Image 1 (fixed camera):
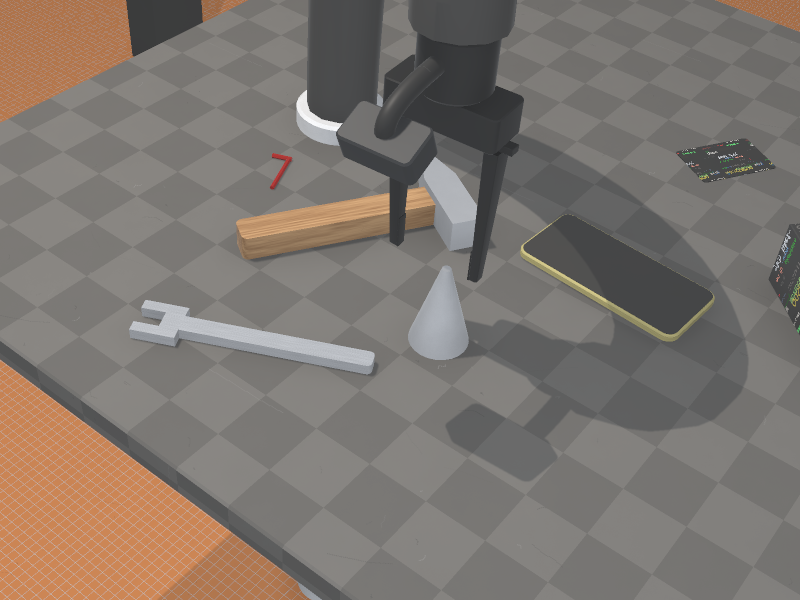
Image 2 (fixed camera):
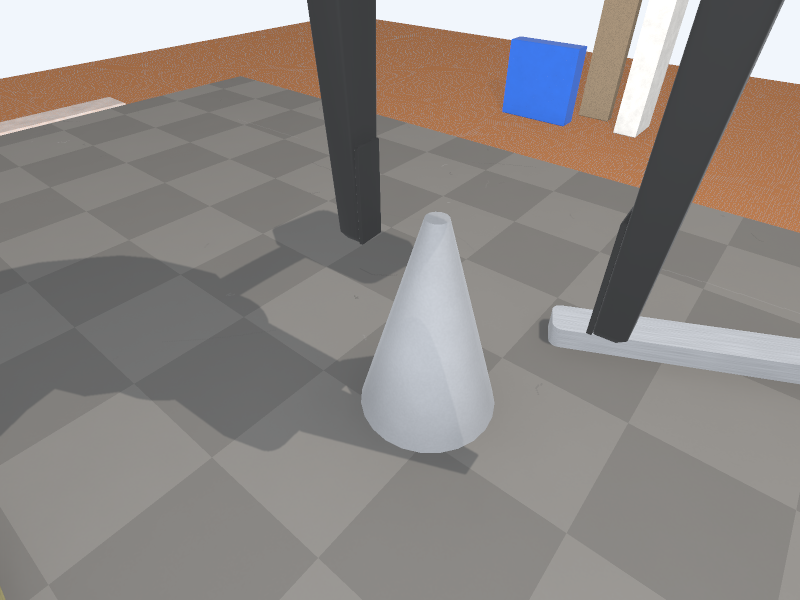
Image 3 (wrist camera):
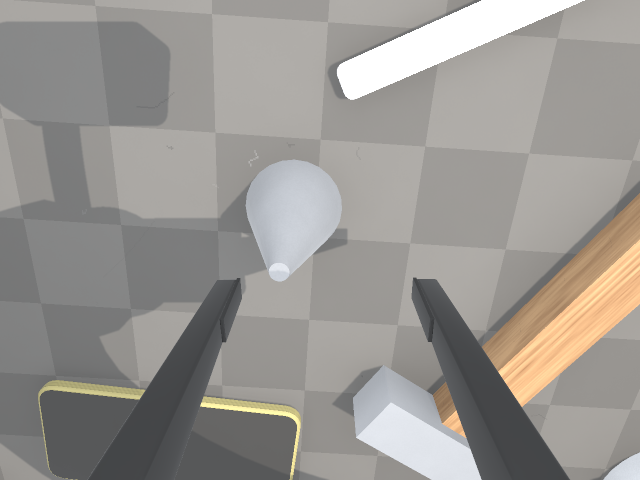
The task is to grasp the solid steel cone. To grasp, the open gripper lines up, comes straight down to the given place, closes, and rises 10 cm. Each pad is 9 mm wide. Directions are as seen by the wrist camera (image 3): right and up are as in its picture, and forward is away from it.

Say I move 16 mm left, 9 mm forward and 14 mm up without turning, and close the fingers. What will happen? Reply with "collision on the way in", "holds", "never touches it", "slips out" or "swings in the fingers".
holds

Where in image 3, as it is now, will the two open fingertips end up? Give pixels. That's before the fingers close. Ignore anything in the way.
(204, 249) and (366, 248)

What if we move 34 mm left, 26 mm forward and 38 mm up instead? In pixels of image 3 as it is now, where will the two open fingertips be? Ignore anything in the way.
(175, 195) and (321, 194)

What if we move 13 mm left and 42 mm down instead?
(207, 399) and (377, 399)

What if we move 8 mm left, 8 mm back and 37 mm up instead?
(215, 187) and (395, 185)
